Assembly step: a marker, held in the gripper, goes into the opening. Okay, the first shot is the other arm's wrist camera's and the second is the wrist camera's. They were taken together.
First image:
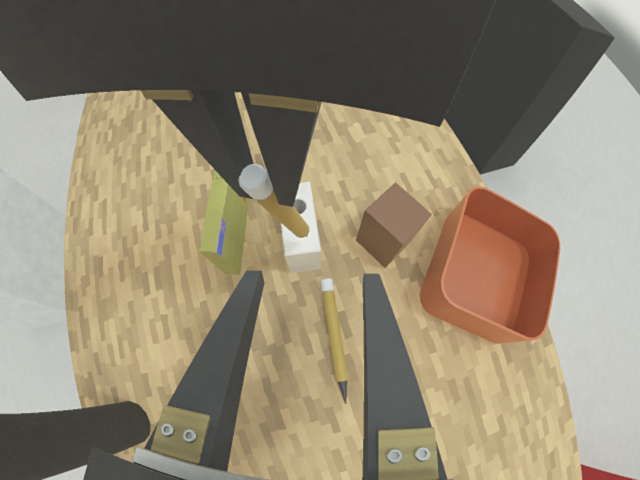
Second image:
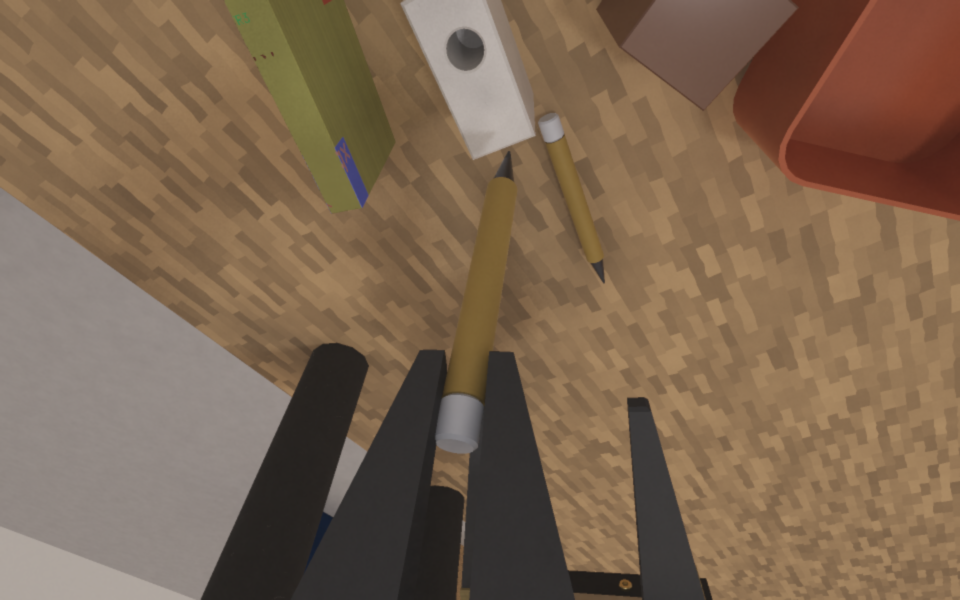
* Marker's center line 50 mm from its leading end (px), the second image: (493, 238)
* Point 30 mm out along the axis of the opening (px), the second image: (457, 72)

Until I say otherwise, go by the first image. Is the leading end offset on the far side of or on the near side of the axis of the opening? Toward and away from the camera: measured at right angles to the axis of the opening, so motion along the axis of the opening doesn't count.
Near side

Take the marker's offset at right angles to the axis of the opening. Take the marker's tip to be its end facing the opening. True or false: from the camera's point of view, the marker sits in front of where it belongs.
True
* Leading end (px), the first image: (307, 236)
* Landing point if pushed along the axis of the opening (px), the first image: (308, 245)
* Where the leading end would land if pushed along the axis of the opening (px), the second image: (510, 132)
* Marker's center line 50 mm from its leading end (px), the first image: (293, 221)

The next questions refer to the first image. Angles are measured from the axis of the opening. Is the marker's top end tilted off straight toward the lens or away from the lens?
Toward the lens, 8.9 degrees.
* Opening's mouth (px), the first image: (297, 206)
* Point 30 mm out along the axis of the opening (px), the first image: (294, 189)
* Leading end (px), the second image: (509, 152)

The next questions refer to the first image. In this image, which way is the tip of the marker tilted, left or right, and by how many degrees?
Right, 9.0 degrees

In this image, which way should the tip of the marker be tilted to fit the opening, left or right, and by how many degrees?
Left, 9.0 degrees
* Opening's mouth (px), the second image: (465, 50)
